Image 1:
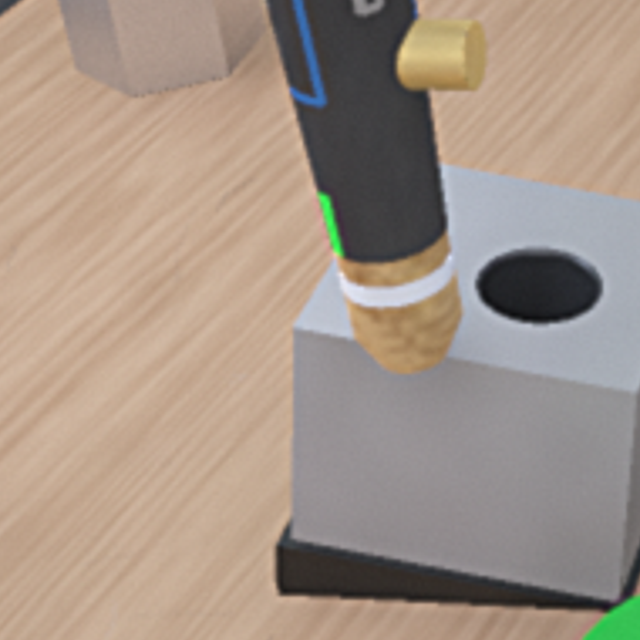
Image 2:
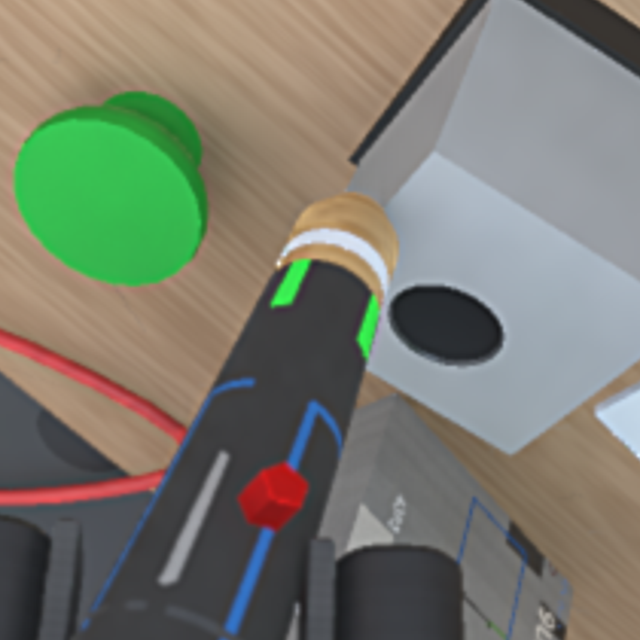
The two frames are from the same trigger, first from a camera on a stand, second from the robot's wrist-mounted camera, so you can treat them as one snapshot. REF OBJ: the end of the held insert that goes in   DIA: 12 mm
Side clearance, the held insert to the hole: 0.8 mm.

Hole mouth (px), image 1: [539, 285]
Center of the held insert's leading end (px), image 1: [414, 352]
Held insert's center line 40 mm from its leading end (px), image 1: [349, 38]
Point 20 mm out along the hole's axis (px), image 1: [548, 143]
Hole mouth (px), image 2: [445, 326]
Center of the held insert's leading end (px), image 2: [355, 220]
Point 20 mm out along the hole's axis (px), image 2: [396, 456]
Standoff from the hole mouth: 1.2 mm
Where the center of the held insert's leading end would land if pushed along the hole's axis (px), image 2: [358, 212]
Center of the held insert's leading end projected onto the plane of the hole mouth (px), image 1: [414, 361]

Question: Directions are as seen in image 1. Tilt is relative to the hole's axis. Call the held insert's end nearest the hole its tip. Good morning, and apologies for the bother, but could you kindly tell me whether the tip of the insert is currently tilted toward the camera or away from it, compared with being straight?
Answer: Toward

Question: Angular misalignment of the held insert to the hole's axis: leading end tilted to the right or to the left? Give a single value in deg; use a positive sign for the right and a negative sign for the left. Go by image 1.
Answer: 10.9

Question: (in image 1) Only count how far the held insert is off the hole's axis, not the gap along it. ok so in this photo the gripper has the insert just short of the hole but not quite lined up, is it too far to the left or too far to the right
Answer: too far to the left

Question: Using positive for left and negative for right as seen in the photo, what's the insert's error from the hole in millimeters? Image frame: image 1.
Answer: +13.5 mm

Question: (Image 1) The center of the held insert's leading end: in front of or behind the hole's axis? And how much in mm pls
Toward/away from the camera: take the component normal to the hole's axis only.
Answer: In front, 14.4 mm

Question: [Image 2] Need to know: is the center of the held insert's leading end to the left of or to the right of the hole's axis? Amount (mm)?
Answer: Left, 14.6 mm
